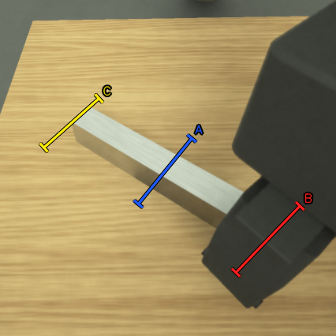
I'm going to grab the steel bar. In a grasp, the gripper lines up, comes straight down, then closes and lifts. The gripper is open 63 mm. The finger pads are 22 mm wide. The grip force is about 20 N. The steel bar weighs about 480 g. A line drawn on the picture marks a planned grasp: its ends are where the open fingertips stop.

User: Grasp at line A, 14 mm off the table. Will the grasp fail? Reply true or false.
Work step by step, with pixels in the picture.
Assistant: Open fingertips: [138, 203] and [191, 138]
Way in: clear.
The fingers overlap it by 9 mm from their tips.
Width at the pads: 18 mm
Once gripped, the pads press on it head-on.
Weight: about 480 g
Center of mass: [167, 174], 2 mm horizontally from the middle of where it's gripped
The pads can hold that.
Answer: false
